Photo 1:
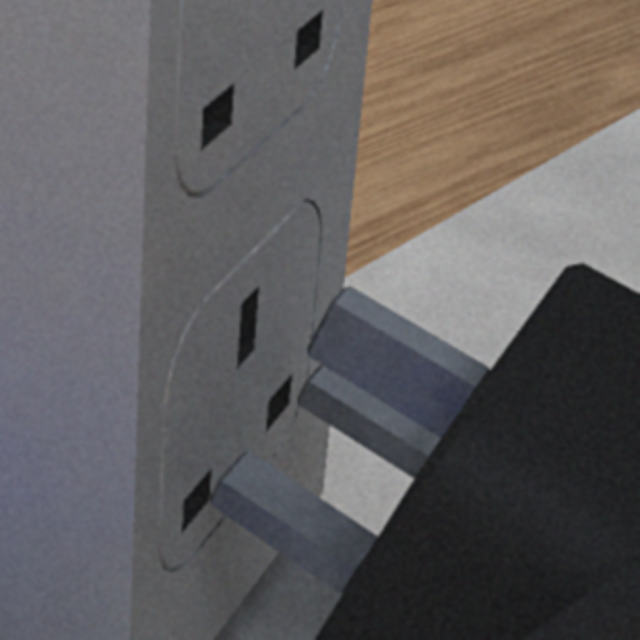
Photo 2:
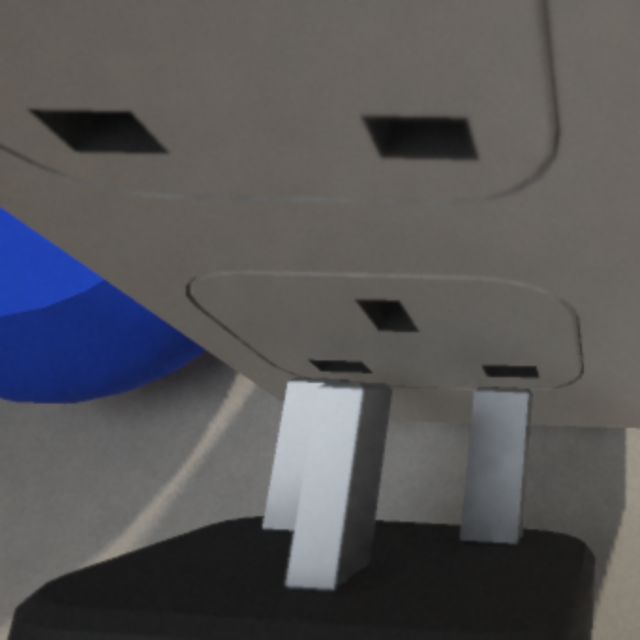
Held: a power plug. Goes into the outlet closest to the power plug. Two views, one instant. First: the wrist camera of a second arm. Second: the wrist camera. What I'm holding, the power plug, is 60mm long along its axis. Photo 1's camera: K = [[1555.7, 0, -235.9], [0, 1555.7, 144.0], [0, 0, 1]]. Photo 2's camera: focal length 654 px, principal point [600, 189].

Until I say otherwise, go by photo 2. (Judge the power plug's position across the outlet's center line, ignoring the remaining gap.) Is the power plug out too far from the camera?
No
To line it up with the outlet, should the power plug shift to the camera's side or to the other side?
the other side
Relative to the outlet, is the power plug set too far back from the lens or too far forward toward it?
Too far forward toward the lens, 4.2 mm.
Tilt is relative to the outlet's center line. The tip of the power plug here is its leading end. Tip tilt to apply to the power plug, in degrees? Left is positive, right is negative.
-5°
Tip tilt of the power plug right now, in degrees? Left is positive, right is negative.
+5°
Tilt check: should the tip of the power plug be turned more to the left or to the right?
right
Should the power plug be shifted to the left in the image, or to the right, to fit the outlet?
It should be shifted to the right.
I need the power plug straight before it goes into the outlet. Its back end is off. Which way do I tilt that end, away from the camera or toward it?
Toward the camera.
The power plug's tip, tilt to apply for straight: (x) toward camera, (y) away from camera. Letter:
y
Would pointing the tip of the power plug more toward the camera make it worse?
Yes
